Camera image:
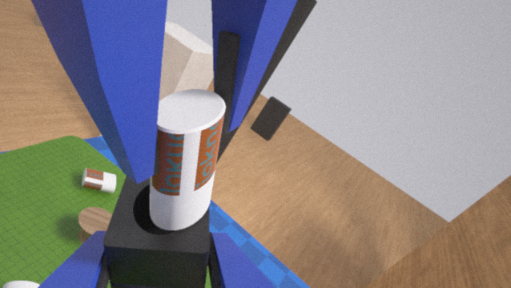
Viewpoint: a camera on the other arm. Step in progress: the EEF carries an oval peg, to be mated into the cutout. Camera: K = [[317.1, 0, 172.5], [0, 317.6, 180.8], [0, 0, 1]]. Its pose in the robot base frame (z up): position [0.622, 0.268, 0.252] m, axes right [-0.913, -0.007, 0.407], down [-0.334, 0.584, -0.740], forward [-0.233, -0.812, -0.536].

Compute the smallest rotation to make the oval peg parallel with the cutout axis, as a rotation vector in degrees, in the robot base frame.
[4, 2, -2]

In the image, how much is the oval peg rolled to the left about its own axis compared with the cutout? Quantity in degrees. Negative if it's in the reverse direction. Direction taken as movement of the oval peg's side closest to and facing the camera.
23

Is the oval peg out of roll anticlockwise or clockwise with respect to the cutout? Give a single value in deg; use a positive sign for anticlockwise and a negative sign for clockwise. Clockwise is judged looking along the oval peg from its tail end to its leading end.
-23

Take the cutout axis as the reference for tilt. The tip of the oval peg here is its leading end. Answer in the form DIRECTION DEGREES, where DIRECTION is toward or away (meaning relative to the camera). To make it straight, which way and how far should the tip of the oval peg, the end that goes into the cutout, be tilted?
toward 4

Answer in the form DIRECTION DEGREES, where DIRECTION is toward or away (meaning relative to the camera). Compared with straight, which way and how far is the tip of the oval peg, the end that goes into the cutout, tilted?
away 4

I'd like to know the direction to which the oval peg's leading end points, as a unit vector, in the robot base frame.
[-0.36, -0.07, -0.93]

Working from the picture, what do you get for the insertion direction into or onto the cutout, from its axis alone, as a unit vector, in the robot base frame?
[-0.40, 0.00, -0.92]

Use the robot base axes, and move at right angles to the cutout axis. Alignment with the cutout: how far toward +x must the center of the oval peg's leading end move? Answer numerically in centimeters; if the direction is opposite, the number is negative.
0.6

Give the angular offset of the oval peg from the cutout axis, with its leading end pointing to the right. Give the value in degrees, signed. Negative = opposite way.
-2

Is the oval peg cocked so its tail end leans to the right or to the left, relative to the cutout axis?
Right

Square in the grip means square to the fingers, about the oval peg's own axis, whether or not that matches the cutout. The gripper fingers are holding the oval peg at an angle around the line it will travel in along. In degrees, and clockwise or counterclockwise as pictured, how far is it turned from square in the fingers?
19 degrees, counterclockwise

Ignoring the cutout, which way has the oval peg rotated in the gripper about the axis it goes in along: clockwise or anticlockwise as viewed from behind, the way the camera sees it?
anticlockwise

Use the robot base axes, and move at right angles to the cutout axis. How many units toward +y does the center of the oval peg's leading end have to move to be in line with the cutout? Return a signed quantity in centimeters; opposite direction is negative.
0.0

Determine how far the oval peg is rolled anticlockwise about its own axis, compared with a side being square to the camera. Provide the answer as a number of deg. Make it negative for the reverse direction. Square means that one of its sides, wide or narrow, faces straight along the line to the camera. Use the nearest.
-24
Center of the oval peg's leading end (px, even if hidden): (180, 203)
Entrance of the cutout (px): (162, 204)
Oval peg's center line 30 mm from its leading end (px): (187, 129)
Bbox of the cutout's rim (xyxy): [133, 180, 191, 234]
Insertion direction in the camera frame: [-0.01, 0.81, 0.58]
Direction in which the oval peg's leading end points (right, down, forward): [-0.05, 0.77, 0.64]
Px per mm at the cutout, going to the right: 2.8
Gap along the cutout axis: 0.1 cm
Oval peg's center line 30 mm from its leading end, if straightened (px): (183, 125)
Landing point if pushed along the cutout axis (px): (180, 205)
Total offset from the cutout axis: 0.6 cm
